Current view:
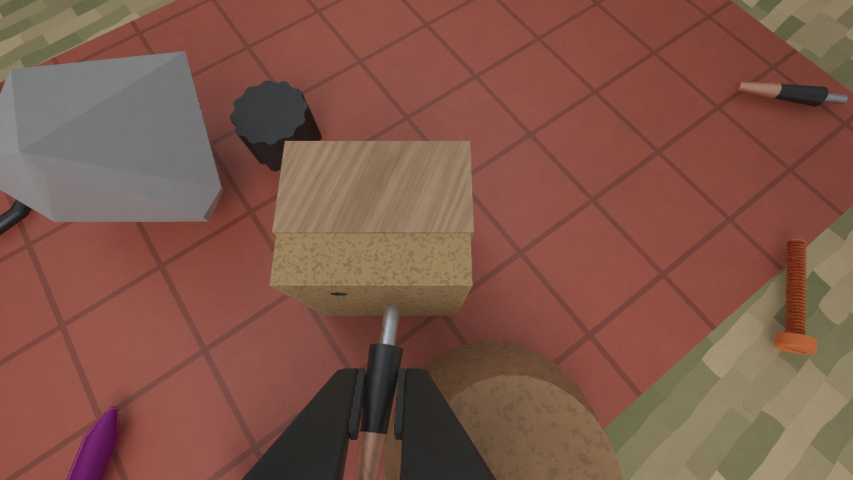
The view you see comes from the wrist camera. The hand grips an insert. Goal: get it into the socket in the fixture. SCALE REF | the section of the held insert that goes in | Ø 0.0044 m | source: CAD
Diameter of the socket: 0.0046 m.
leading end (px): (392, 307)
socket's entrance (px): (339, 294)
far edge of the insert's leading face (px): (391, 310)
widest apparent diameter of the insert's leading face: 16 px
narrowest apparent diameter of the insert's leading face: 5 px
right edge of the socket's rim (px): (347, 294)
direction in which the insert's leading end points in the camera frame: [0.11, -0.88, 0.47]
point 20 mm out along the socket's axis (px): (333, 367)
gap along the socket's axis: 4 mm
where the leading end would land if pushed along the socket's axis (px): (393, 291)

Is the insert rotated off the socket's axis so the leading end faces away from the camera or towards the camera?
away

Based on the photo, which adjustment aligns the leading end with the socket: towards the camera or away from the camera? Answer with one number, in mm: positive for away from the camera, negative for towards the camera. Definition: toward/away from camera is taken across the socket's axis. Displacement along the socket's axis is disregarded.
6

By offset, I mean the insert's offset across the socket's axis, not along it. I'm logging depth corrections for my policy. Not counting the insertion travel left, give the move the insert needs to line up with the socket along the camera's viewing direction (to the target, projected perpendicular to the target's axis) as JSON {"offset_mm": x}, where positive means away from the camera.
{"offset_mm": 6}
